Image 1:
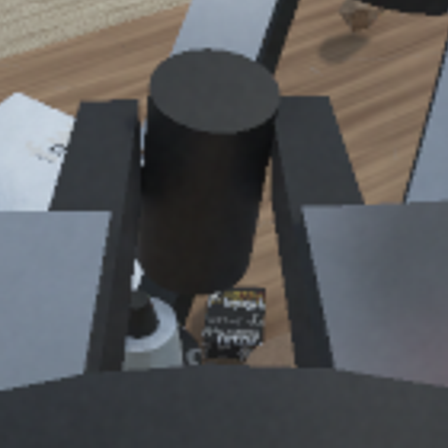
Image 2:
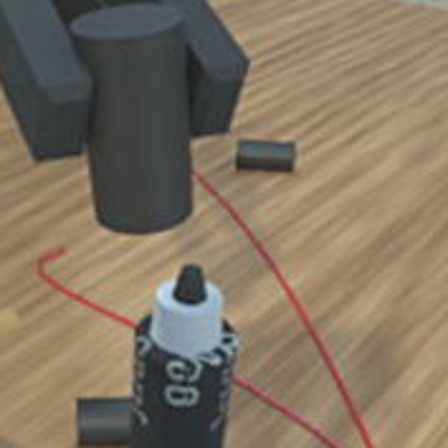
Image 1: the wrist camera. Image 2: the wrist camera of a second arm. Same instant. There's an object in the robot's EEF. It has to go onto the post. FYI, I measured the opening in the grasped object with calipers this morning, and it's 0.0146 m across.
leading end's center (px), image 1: (192, 253)
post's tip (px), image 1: (136, 298)
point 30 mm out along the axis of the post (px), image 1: (125, 157)
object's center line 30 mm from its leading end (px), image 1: (212, 104)
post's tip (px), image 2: (191, 269)
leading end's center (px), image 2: (144, 211)
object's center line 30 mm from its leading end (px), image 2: (128, 38)
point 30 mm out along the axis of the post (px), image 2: (205, 114)
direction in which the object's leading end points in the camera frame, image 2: [0.11, 0.80, 0.59]
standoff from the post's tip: 12.7 mm
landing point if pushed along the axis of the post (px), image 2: (141, 272)
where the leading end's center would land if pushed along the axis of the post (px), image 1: (194, 308)

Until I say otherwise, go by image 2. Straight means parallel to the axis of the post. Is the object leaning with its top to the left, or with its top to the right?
Top to the left

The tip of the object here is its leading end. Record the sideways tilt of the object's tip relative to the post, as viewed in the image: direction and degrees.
Right, 7°

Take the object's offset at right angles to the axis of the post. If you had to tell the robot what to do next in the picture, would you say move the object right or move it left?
I'd say move it right.

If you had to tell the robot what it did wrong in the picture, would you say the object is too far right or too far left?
I'd say it's too far left.
